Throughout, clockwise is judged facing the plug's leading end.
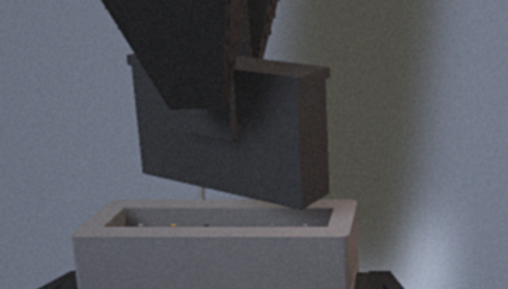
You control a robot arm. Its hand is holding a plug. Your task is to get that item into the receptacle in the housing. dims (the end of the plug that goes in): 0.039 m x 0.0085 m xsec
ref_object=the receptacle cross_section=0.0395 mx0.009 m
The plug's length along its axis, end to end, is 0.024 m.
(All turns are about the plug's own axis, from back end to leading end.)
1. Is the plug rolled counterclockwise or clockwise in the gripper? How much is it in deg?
Counterclockwise, 27°
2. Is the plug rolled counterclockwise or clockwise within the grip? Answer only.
Counterclockwise
